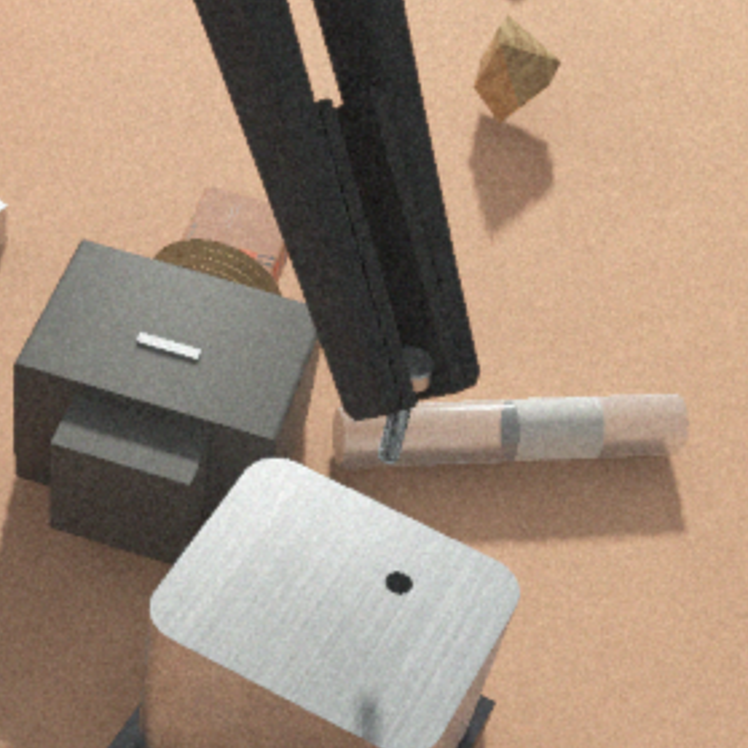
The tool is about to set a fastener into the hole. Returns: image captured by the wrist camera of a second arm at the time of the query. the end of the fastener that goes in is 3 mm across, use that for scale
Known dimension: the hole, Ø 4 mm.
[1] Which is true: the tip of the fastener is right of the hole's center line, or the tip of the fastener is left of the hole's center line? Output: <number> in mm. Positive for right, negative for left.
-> -6.1
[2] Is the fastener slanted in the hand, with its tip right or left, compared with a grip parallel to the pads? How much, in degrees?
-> 0 degrees
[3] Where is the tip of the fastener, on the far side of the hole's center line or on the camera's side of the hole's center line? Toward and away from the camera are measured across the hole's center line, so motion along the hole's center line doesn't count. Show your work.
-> Tip at (388, 455), hole at (398, 583)
Gap along the axis ≈ 15.1 mm
Pushed straight in, it lands at (369, 525)
Its miss has a component of 48.1 px away from the camera
Scale that way ≈ 5.52 px/mm
Offset = 48.1 / 5.52 = 8.7 mm
So: far side
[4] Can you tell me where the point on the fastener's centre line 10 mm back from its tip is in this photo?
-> (401, 405)
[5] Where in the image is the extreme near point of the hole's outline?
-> (395, 593)
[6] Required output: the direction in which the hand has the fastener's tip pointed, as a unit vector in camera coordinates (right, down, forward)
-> [-0.10, 0.57, 0.82]
